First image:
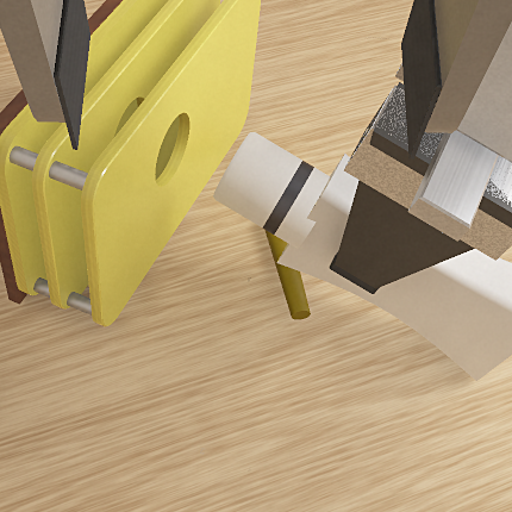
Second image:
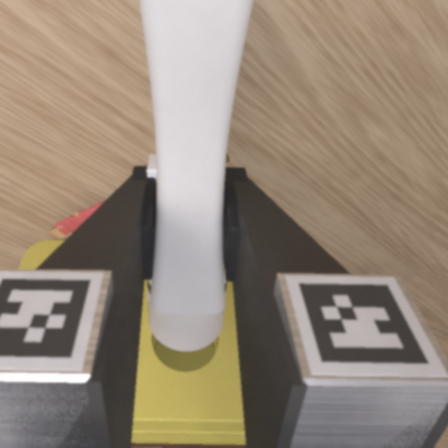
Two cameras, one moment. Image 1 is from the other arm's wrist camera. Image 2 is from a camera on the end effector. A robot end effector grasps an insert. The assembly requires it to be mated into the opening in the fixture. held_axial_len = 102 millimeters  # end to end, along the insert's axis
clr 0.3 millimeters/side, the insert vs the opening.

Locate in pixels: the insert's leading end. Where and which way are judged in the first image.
[232, 164]
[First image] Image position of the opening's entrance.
[172, 150]
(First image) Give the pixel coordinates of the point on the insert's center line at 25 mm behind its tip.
[301, 205]
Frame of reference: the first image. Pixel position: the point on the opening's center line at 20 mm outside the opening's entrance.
[230, 171]
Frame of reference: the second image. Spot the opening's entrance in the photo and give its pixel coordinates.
[185, 337]
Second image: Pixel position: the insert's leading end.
[185, 321]
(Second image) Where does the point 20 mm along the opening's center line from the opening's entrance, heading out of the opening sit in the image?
[185, 312]
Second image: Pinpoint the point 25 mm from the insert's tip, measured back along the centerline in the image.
[187, 264]
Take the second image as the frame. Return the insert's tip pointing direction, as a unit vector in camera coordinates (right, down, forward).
[-0.01, 0.84, 0.55]
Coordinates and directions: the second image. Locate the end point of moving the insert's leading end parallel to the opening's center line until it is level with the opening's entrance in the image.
[185, 346]
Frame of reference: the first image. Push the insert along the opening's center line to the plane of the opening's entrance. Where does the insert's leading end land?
[173, 142]
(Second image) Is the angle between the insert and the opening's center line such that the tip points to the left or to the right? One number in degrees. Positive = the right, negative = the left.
0
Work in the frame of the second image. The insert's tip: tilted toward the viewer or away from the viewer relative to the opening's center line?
Toward
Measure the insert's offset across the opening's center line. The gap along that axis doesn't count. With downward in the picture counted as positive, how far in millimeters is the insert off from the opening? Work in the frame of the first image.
-2.2 mm
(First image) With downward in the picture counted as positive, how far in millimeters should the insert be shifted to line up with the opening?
+2.2 mm
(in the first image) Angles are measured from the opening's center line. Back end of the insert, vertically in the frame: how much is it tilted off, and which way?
10°, down
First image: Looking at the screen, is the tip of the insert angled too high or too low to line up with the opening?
Too high
